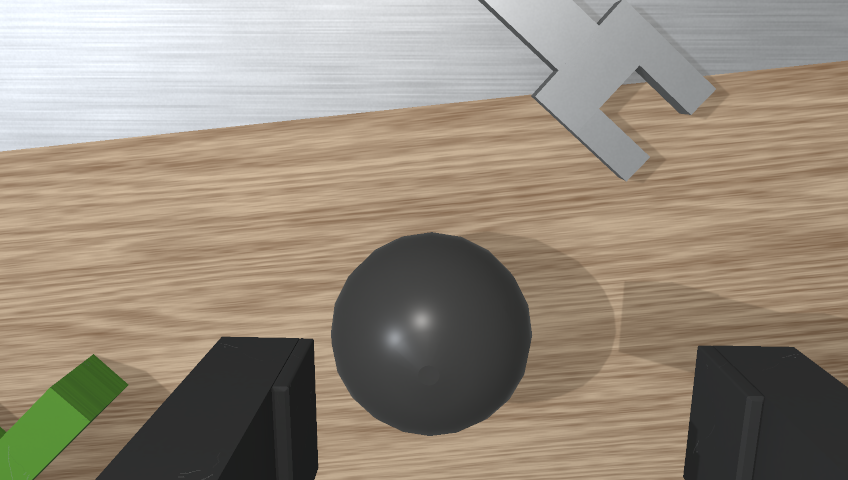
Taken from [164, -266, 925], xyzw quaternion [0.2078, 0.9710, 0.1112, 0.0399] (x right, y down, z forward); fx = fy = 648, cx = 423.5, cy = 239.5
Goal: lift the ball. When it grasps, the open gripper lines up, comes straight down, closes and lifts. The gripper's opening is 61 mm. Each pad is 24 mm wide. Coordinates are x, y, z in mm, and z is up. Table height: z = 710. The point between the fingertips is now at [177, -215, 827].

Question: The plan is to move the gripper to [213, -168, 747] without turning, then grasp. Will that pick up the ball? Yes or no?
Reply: No

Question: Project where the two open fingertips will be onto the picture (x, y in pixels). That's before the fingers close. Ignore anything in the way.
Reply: [330, 449] and [529, 453]
